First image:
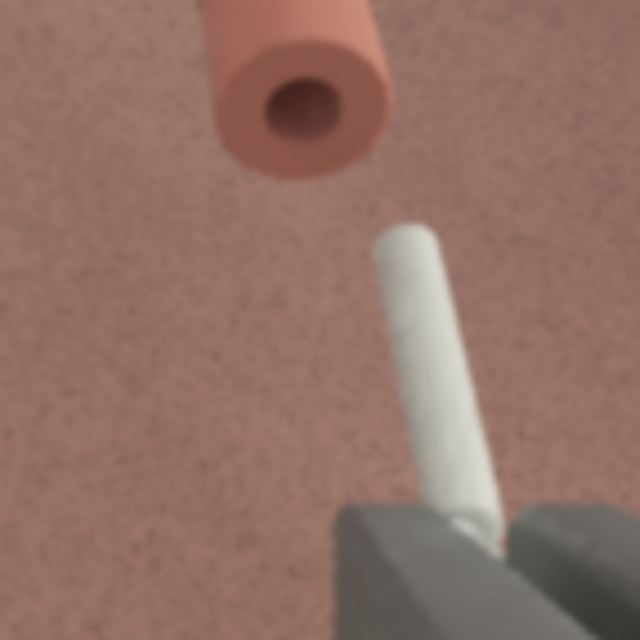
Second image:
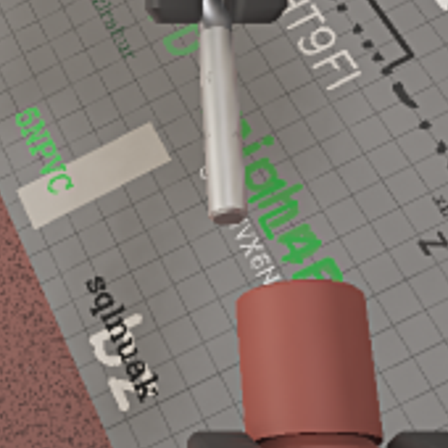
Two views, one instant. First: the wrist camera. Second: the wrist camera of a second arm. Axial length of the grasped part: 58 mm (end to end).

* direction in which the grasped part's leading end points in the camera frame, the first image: [0.01, -0.60, 0.80]
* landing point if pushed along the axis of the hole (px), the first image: (379, 156)
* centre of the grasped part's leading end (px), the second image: (228, 219)
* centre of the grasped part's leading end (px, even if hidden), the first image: (403, 244)
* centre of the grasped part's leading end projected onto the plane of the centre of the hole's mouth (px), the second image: (235, 309)
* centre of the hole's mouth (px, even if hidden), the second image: (299, 297)
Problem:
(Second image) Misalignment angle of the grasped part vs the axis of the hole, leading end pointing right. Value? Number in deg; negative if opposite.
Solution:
0
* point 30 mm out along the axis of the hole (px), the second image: (274, 58)
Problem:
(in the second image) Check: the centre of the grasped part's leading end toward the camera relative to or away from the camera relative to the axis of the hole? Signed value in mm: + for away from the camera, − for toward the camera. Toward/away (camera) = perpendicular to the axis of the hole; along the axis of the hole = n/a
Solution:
3
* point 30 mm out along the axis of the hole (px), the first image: (362, 386)
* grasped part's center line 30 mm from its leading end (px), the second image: (214, 10)
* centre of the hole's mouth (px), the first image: (303, 111)
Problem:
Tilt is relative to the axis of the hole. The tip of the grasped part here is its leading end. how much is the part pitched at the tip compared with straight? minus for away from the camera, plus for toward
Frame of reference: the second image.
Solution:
+3°
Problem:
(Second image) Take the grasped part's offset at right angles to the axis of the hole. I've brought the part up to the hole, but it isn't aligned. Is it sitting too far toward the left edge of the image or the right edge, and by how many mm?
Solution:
The left edge, 7 mm
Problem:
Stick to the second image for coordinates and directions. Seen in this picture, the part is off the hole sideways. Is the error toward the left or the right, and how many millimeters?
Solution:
Toward the left, 7 mm
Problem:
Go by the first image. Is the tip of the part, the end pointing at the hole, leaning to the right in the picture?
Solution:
Yes
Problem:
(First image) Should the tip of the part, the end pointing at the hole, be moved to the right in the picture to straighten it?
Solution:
No
